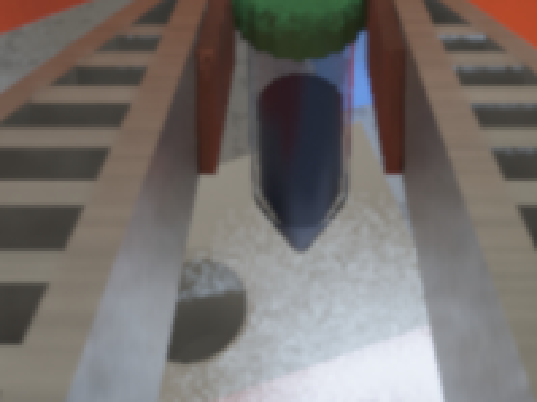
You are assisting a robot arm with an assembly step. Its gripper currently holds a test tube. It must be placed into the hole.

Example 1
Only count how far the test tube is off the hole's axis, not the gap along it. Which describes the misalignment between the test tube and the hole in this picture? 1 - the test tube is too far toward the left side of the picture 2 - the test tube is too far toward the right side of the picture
2

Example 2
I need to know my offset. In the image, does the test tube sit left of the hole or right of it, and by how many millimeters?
Right of it, 19 mm

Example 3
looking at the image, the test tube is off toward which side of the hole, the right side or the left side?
the right side

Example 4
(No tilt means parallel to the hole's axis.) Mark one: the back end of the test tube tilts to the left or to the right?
right

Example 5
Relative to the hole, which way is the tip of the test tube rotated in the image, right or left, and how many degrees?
Left, 6 degrees

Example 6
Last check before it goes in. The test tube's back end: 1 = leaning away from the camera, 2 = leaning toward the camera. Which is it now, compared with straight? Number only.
1

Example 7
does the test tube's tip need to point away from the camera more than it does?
yes

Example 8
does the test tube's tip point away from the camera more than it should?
no
